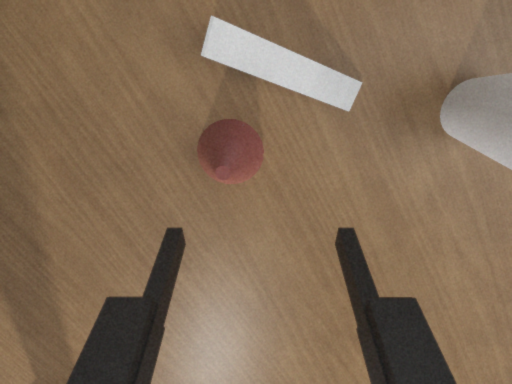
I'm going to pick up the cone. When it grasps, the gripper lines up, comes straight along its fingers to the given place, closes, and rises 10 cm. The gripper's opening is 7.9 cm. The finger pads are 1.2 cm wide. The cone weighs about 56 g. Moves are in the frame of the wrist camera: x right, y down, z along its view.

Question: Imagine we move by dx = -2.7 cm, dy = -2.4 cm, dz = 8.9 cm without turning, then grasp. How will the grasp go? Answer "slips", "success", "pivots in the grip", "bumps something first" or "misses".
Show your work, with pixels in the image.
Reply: Open fingertips: [178, 190] and [274, 189]
Their height above the table: 2.9 cm
Way in: clear.
Between the pads: nothing. They close 0.2 cm to the side of it.
Answer: misses
